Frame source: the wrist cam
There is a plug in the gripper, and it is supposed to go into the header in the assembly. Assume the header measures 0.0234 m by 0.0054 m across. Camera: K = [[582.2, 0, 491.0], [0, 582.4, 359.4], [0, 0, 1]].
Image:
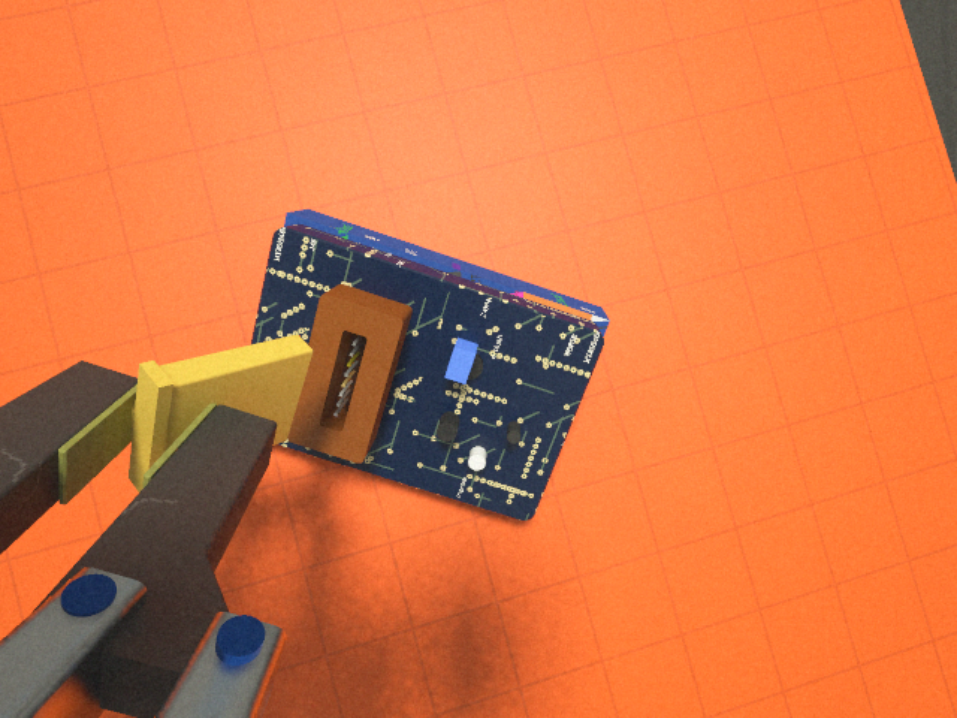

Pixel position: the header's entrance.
[342, 382]

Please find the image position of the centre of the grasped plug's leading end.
[292, 389]

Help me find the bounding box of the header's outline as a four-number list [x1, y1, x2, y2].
[318, 329, 367, 432]

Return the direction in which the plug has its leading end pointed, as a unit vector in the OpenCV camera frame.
[0.59, -0.23, 0.77]

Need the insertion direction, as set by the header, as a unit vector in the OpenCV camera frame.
[0.04, -0.31, 0.95]

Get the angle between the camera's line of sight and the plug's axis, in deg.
58.0°

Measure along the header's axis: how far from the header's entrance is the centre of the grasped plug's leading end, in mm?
18.9 mm

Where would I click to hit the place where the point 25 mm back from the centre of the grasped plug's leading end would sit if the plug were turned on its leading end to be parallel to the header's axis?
[228, 451]

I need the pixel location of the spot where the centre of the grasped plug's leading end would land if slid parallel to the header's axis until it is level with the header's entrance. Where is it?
[324, 358]

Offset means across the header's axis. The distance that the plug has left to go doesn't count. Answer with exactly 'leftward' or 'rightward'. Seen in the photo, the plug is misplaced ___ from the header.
leftward

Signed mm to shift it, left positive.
-3.5 mm

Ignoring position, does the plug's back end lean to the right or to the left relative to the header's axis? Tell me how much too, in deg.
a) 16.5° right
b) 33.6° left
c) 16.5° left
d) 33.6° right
b

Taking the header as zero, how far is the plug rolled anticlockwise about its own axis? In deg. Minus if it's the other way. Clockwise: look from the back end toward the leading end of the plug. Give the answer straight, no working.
-10.0

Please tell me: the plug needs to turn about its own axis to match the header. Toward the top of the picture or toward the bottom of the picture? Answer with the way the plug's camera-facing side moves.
up

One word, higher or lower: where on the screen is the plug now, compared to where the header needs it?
higher

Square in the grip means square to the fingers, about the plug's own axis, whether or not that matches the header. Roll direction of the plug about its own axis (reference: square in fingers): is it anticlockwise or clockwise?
clockwise

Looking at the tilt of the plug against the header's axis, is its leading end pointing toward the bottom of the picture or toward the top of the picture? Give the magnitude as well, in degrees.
down, 1.3°

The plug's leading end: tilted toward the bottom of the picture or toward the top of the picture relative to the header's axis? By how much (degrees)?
down, 1.3°
